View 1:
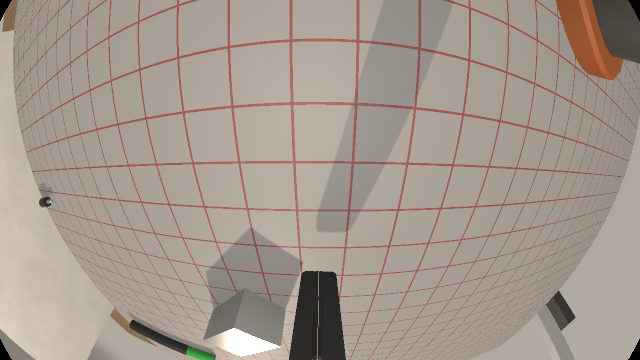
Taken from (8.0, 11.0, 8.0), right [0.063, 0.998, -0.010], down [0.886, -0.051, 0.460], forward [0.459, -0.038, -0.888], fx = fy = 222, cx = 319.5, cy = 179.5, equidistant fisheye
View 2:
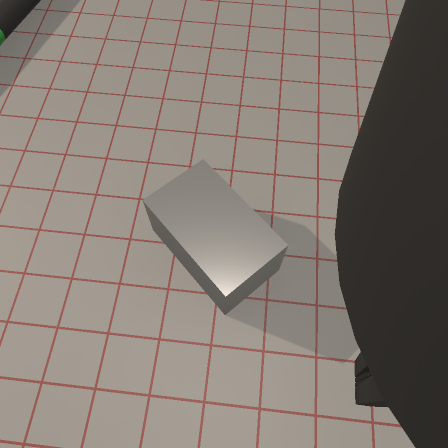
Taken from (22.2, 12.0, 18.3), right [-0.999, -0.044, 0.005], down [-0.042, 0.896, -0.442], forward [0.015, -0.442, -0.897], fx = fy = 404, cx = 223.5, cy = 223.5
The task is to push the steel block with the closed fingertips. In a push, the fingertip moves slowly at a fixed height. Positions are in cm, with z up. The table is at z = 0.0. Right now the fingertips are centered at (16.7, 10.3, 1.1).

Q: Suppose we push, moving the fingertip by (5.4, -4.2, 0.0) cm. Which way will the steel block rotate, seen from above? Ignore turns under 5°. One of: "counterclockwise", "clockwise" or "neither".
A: clockwise

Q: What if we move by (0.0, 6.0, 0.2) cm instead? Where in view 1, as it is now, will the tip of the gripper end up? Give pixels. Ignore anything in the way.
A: (437, 265)

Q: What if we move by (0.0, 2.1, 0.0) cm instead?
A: (362, 271)

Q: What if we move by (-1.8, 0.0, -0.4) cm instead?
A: (316, 242)

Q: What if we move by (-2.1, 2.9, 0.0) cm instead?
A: (383, 239)
